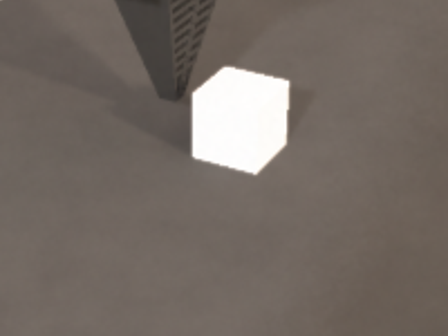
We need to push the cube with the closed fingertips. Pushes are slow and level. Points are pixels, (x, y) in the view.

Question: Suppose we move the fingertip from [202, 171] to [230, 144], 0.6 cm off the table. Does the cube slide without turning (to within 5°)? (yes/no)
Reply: yes
